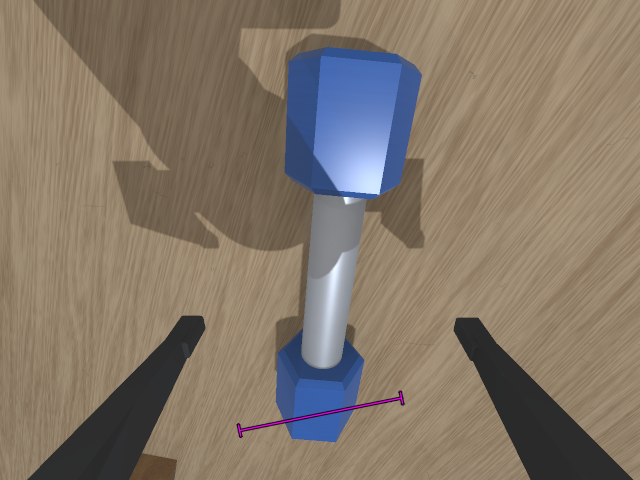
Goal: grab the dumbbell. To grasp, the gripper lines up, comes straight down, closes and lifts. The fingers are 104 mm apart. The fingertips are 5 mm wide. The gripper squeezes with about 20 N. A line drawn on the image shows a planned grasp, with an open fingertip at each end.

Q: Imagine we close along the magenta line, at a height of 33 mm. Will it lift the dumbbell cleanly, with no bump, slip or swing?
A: No.
